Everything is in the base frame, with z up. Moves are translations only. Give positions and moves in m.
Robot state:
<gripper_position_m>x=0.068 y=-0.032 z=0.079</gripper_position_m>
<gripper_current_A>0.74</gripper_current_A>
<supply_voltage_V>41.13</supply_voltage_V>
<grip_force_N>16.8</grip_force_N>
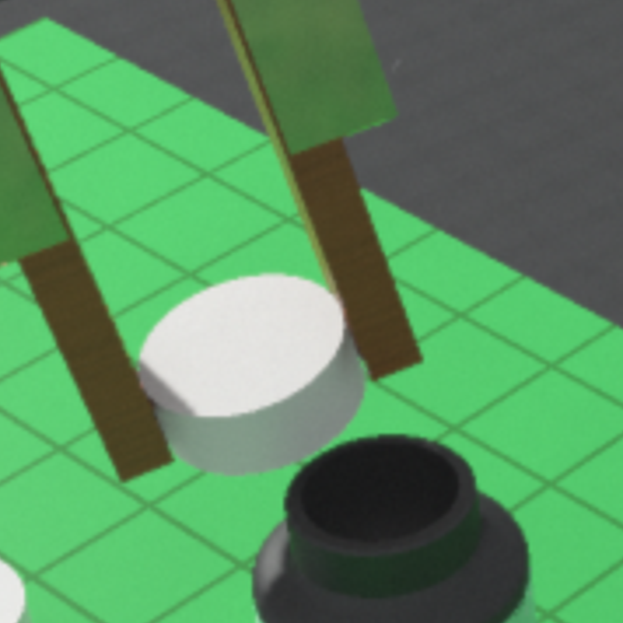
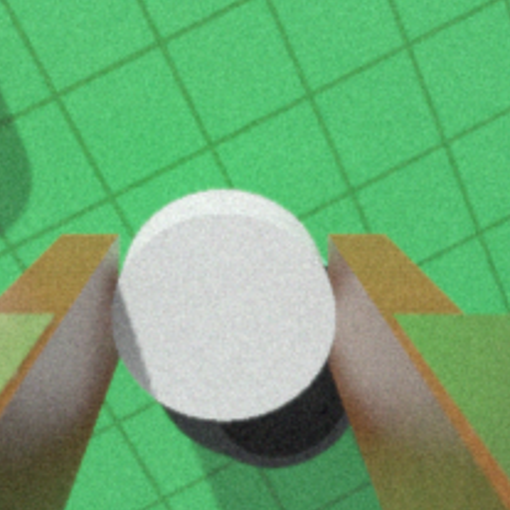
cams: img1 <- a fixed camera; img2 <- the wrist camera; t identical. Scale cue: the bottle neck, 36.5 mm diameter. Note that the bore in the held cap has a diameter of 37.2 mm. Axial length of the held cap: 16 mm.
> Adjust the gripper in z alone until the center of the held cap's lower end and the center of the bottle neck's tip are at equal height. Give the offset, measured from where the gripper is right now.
x=0.000 y=0.000 z=-0.006
